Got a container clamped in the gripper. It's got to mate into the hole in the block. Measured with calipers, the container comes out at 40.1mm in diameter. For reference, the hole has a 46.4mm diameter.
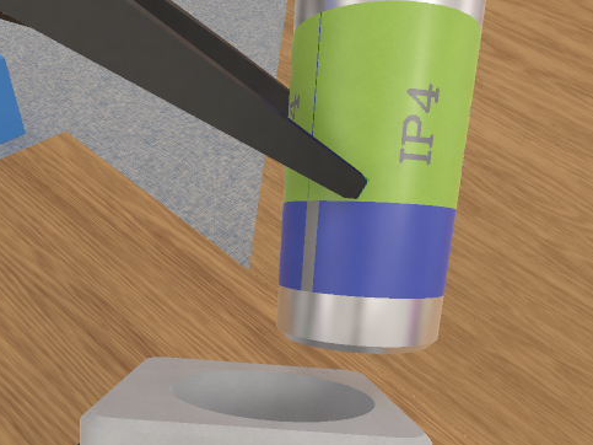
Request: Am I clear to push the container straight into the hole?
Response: No. Tilt the container's rear end 4° away from the camera, pivoting on its leading end. Move the container 18 mm left and 19 mm toward the camera. Then guide it straight in.
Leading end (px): [354, 337]
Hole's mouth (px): [272, 391]
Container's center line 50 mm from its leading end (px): [375, 123]
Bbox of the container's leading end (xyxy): [283, 325, 427, 353]
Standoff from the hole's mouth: 12 mm
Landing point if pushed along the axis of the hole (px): [348, 382]
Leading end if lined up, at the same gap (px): [276, 340]
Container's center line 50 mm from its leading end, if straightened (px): [378, 127]
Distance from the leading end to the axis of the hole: 26 mm
